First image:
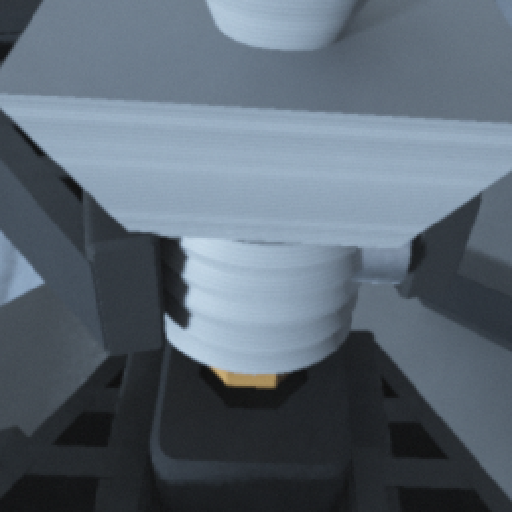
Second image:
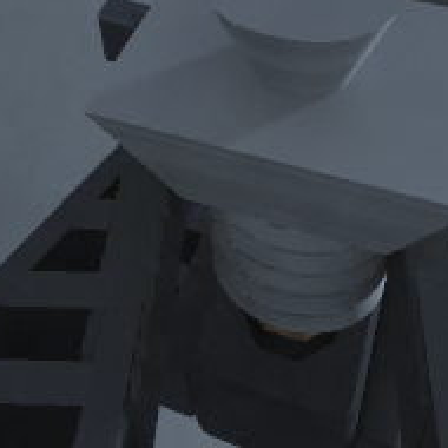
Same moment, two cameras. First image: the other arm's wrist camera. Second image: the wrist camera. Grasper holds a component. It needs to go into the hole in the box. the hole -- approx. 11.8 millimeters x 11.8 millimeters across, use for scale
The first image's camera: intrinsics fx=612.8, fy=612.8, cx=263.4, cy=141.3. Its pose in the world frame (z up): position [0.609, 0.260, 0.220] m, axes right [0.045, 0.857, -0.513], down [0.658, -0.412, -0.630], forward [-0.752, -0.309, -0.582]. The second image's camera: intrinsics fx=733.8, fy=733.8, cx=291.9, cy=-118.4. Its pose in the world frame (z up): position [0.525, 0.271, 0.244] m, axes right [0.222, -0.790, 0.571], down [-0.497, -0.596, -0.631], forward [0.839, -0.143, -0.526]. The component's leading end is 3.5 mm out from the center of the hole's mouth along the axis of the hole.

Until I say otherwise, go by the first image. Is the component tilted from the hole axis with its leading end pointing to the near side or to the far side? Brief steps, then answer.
If it were straight, the component would be seen about 35° from end-on
It's seen about 33° from end-on
Its tail end leans 35 - 33 = 2° to the near side, so its leading end points to the far side
Answer: Far side
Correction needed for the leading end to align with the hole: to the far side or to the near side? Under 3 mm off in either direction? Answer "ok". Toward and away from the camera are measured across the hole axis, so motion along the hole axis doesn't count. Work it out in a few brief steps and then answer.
The first image: leading end at [251, 339], hole at [254, 357]
The second image: leading end at [297, 289], hole at [292, 303]
Let g be the gap along the axis, d the offset away from the first image's camera, and s the offset to the right in the first image
s ≈ -0.4 mm
In the first image it looks 1.8 mm out along the axis: 0.55 g + 0.83 d = 1.8
In the second image it looks 1.5 mm out along the axis: 0.42 g - 0.89 d + 0.2 s = 1.5
Solving: g = 3.5 mm, d = -0.1 mm
Answer: ok
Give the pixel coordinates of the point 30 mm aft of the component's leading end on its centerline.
[272, 112]
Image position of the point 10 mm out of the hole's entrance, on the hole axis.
[256, 299]
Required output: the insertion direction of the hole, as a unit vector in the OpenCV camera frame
[-0.03, 0.80, 0.60]
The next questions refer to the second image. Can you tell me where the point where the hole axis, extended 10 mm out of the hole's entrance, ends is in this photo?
[296, 260]
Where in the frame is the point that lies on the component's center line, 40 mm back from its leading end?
[303, 44]
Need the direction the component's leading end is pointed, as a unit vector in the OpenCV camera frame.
[-0.01, 0.84, 0.54]
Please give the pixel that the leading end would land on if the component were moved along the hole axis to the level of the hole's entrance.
[296, 303]
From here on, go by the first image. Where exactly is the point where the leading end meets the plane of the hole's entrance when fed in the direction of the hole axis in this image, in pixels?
[251, 358]
